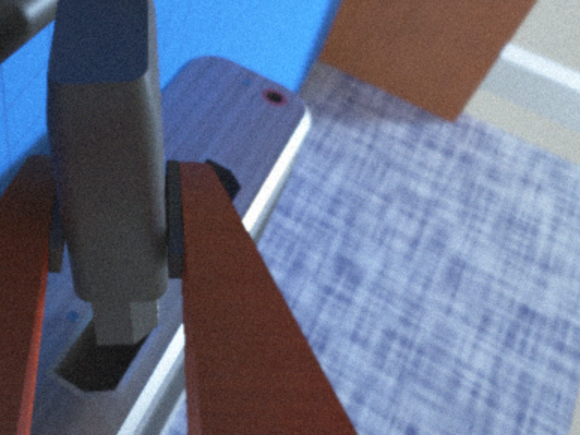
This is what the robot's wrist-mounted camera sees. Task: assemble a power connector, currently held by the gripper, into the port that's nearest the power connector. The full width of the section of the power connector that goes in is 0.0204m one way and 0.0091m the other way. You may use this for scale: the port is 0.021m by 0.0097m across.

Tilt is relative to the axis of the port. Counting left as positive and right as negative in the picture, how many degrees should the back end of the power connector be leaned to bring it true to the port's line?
-15°
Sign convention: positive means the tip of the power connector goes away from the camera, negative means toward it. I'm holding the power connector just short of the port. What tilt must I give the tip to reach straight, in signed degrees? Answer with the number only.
-5
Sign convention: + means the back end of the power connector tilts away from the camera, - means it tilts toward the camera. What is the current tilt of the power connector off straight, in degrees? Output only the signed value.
-5
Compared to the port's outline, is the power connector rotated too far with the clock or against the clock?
against
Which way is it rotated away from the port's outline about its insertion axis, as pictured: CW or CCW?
CCW
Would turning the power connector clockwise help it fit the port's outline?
Yes.
